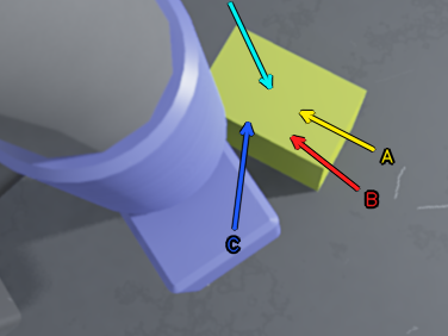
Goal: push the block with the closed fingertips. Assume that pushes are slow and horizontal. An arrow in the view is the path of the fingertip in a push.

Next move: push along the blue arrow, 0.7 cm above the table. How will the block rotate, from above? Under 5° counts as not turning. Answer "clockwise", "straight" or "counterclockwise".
clockwise
